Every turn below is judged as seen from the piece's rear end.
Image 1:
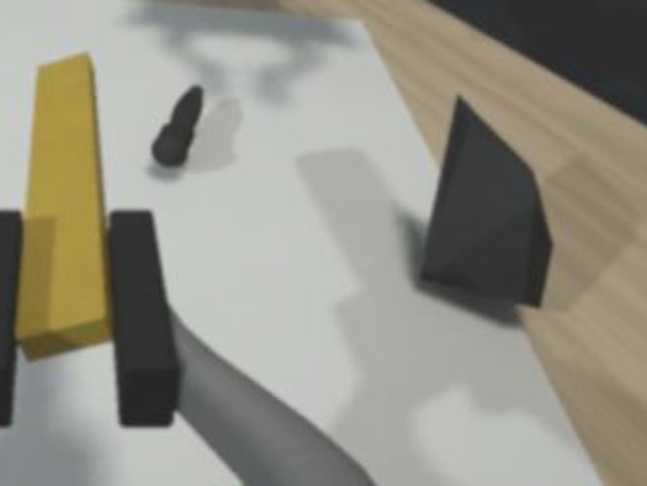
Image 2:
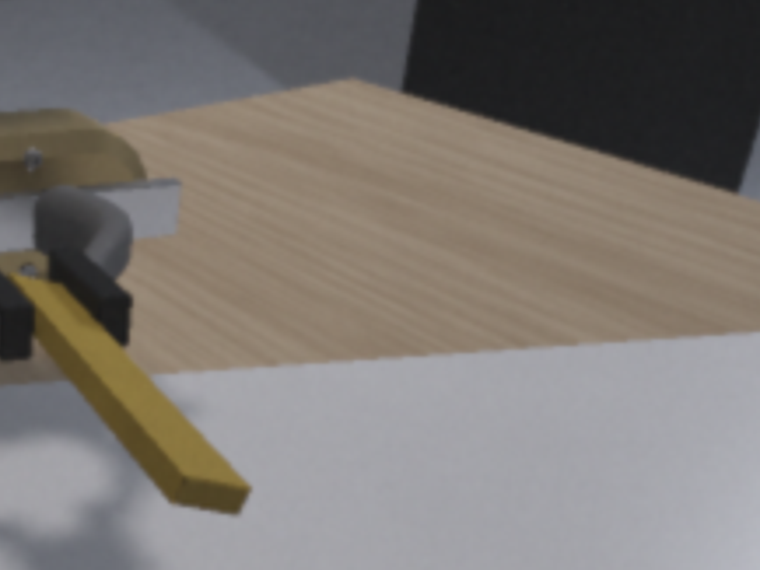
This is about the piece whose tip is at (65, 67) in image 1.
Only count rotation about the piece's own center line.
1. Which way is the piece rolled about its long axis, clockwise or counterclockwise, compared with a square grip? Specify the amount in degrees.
19° counterclockwise
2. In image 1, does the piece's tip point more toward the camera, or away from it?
away
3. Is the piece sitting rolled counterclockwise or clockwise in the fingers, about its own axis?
counterclockwise
